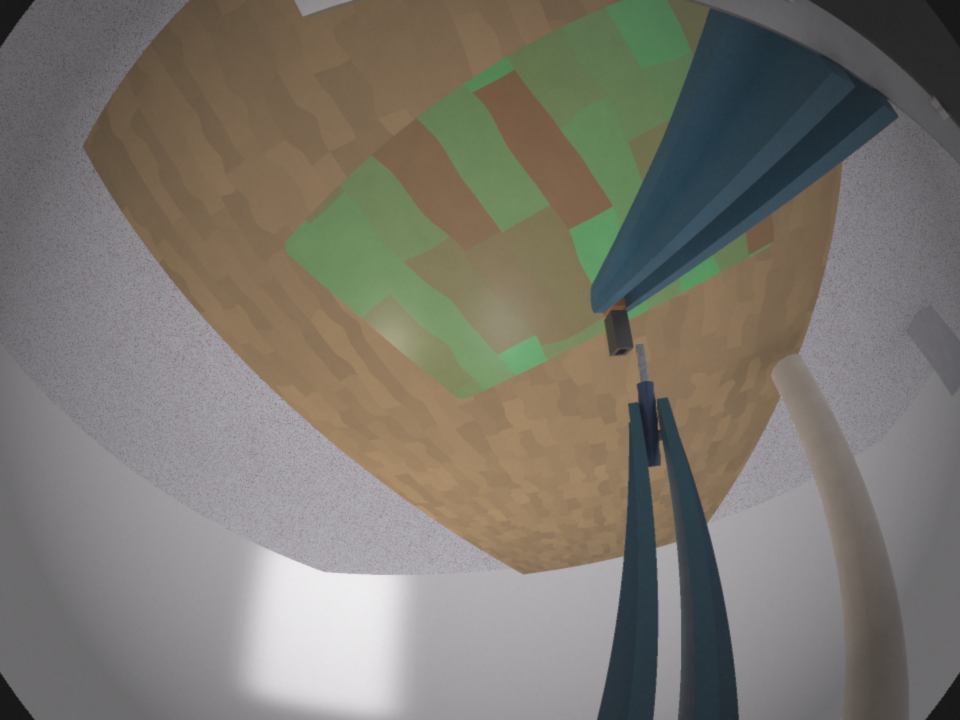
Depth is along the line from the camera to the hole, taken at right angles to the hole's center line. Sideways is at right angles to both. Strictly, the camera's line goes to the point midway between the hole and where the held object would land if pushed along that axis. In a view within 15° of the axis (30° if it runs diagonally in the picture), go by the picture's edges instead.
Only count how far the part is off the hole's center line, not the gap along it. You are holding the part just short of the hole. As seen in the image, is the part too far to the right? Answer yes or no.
Yes

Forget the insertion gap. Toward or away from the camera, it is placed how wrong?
Too much toward the camera
